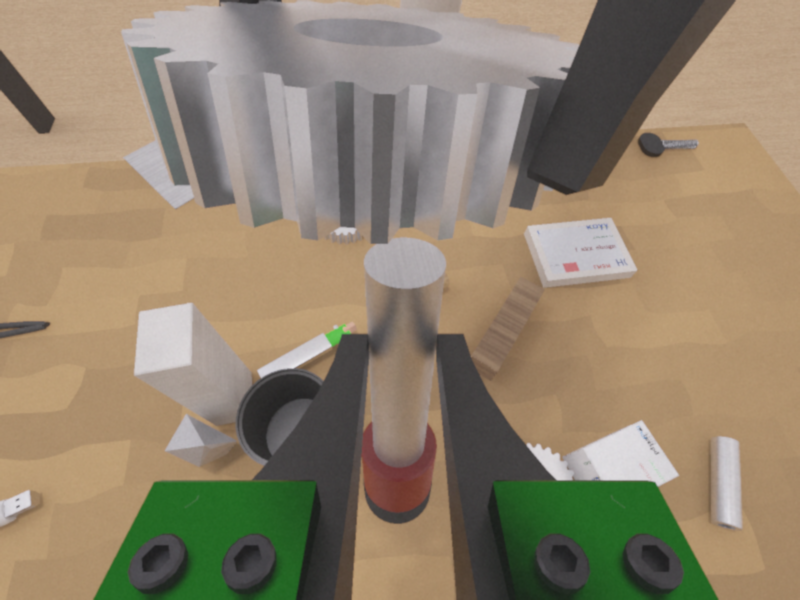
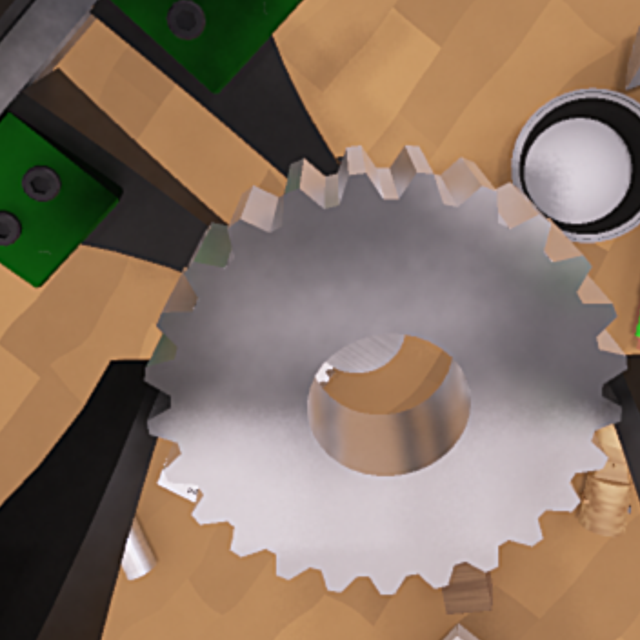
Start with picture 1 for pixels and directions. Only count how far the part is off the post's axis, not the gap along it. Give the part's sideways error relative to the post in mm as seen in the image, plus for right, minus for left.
-5.2 mm

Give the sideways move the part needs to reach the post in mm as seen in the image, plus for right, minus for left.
+5.2 mm

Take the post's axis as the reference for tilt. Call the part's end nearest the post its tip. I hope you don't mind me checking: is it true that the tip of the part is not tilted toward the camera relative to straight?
No

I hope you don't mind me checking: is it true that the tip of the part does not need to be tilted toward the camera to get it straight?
Yes

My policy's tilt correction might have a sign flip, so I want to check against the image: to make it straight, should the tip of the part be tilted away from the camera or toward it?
The tip should be tilted away from the camera.

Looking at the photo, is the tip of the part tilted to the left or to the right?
To the left.

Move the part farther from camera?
Yes

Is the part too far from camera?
No
